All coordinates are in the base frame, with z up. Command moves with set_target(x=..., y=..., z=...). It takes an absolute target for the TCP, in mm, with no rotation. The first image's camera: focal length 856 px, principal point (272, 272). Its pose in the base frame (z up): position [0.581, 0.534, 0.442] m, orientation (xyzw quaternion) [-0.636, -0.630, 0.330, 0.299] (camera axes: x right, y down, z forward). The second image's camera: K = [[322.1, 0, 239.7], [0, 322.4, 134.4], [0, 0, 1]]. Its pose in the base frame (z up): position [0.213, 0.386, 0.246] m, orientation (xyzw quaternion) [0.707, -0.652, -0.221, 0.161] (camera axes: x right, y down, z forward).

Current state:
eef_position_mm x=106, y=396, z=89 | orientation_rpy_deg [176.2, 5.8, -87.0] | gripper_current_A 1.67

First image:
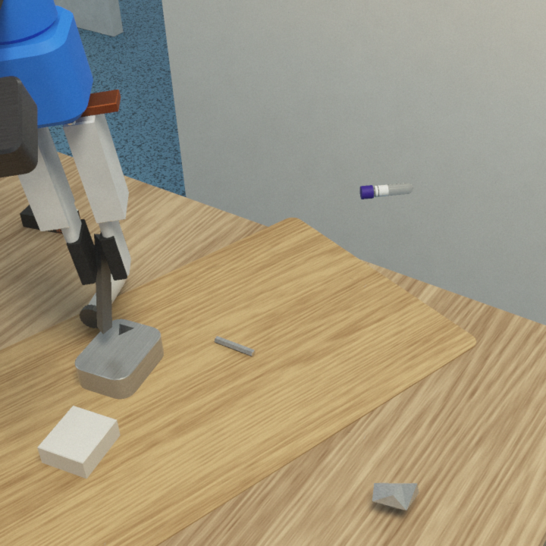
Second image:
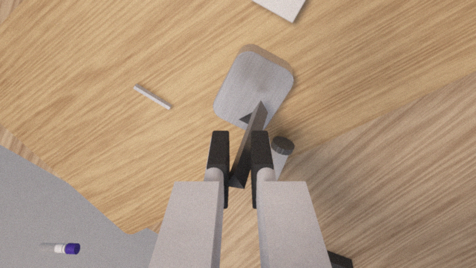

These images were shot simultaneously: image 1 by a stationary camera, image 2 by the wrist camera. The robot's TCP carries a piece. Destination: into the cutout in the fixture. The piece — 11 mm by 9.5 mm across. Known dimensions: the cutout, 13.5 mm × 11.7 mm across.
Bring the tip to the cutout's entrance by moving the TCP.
set_target(x=86, y=405, z=72)

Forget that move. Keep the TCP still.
set_target(x=106, y=396, z=89)
